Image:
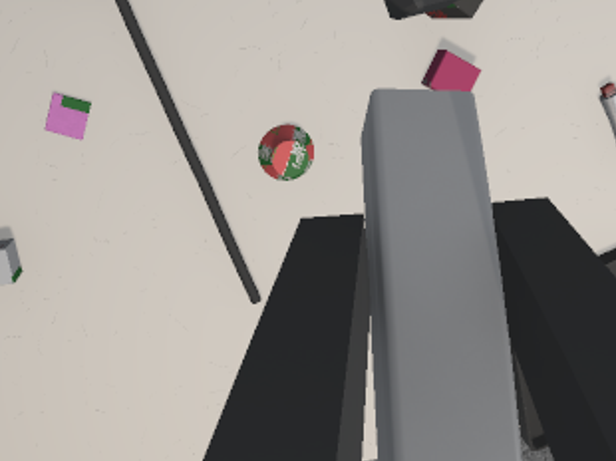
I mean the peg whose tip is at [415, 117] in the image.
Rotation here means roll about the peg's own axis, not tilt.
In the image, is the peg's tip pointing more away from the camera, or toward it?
Away

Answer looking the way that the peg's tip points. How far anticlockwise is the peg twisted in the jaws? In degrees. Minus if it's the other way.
-11

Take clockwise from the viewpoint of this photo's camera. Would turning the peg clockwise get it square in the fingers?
No

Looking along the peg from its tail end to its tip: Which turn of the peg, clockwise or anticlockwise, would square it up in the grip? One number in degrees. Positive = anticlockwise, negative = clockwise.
11

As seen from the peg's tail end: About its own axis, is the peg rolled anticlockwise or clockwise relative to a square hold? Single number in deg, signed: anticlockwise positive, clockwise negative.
-11
